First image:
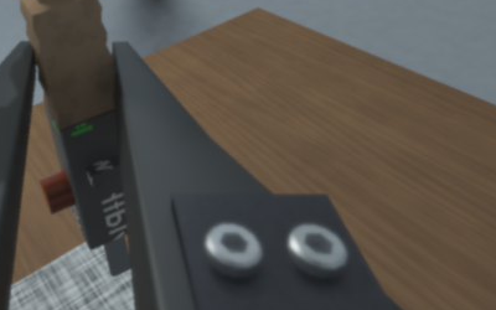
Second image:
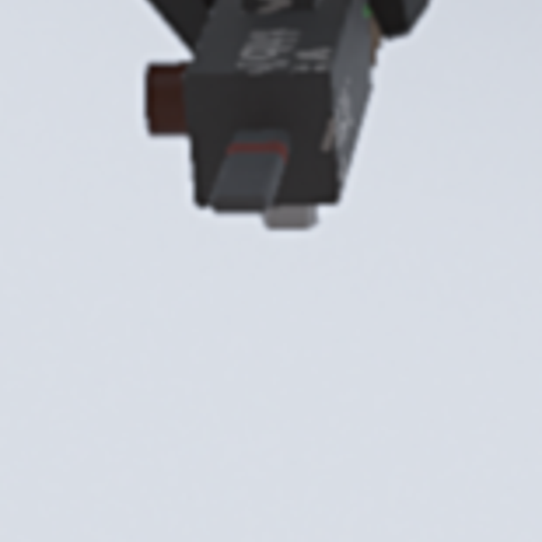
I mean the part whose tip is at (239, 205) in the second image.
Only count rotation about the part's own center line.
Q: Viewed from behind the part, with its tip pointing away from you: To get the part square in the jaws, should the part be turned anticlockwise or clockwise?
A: clockwise
